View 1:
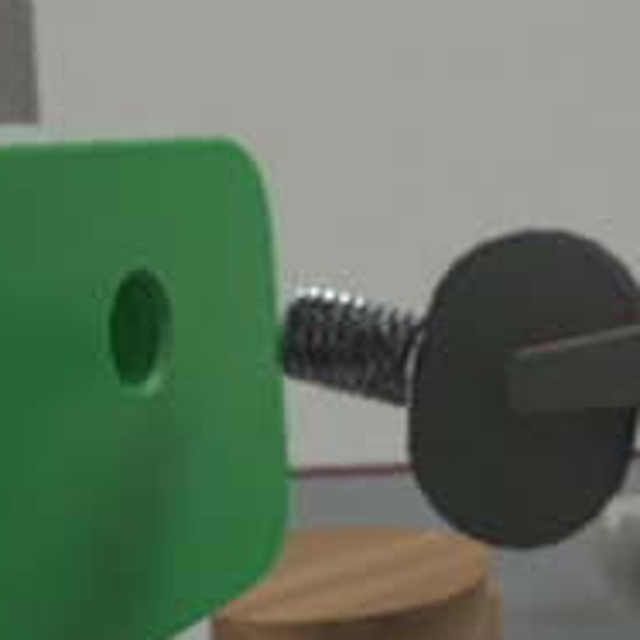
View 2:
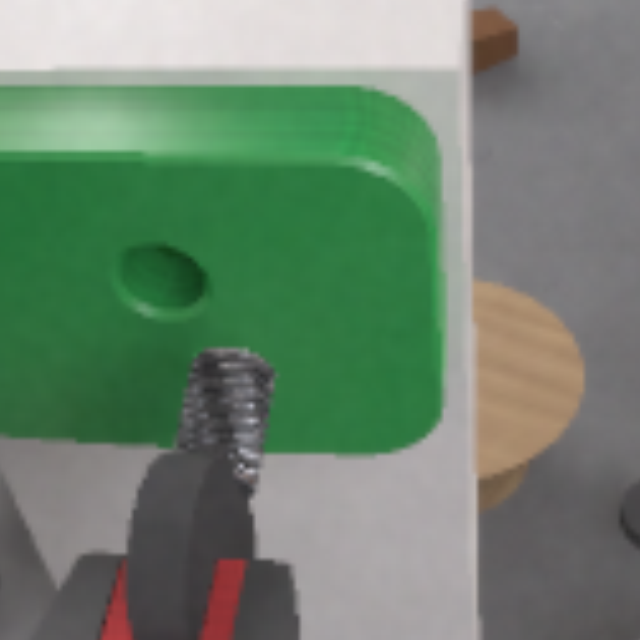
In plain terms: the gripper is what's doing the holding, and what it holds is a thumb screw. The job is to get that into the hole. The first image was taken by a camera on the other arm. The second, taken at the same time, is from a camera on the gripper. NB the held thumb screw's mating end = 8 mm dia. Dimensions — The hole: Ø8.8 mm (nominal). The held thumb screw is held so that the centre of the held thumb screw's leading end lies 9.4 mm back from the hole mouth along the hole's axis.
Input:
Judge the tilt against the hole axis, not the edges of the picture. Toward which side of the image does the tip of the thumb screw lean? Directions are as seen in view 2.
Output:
Left
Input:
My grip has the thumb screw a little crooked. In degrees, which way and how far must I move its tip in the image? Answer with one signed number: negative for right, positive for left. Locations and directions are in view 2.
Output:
-2°
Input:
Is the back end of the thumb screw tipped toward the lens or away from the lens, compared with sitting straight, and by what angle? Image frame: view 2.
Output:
Away from the lens, 14°
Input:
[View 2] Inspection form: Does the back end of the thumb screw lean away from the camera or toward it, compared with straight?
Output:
The back end leans 14° away from the camera.
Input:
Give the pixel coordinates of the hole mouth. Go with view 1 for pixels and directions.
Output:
[142, 333]
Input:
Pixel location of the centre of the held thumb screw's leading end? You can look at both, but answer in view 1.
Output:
[295, 332]
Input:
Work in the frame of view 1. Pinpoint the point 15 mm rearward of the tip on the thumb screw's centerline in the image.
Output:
[464, 374]
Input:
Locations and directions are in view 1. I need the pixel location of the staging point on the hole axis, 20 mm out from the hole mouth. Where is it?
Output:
[377, 329]
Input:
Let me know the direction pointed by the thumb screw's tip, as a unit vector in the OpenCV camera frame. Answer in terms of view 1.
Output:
[-0.88, -0.17, 0.43]
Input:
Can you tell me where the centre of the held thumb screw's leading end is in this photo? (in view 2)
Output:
[234, 366]
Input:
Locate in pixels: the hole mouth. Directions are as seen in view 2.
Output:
[160, 283]
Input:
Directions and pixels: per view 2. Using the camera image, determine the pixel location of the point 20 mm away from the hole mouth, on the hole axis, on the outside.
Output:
[113, 441]
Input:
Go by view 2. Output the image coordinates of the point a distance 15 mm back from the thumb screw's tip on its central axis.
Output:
[206, 517]
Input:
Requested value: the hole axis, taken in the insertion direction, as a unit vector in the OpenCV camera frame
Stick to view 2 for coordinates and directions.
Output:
[0.02, -0.60, 0.80]
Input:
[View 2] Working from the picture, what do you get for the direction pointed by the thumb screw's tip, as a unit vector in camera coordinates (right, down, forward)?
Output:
[0.06, -0.77, 0.64]
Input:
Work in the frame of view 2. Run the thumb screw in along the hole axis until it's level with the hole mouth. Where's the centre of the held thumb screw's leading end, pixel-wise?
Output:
[250, 294]
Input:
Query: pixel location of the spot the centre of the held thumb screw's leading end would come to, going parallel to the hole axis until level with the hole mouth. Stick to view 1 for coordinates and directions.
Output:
[193, 333]
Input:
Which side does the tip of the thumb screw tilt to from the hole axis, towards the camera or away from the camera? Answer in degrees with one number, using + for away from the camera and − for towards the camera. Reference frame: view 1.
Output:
1
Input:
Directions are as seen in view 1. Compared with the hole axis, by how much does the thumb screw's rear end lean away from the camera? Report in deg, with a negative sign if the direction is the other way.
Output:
-1
